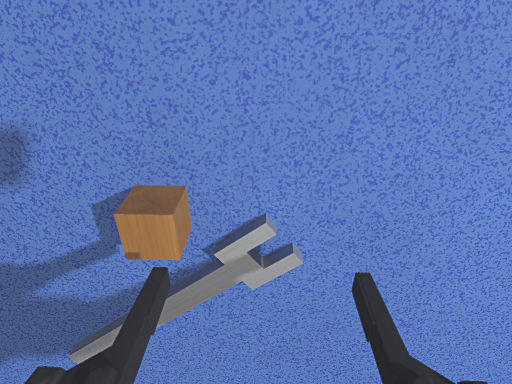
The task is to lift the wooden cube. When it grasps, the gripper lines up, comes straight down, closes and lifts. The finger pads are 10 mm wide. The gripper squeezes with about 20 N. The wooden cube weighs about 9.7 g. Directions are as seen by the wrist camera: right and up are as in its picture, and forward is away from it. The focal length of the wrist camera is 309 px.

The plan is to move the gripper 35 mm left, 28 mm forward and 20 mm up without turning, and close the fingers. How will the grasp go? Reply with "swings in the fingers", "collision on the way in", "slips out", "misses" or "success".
success

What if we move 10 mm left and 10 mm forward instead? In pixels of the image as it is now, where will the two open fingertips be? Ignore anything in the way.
(153, 269) and (322, 273)

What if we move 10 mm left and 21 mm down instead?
(144, 330) and (327, 336)

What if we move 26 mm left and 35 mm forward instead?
(137, 258) and (280, 261)

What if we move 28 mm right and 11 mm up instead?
(239, 247) and (424, 252)

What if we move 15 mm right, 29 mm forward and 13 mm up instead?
(216, 234) and (365, 237)

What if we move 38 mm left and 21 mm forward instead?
(98, 264) and (254, 268)

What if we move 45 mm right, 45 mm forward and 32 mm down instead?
(276, 313) and (411, 317)

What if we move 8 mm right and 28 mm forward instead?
(202, 260) and (351, 264)
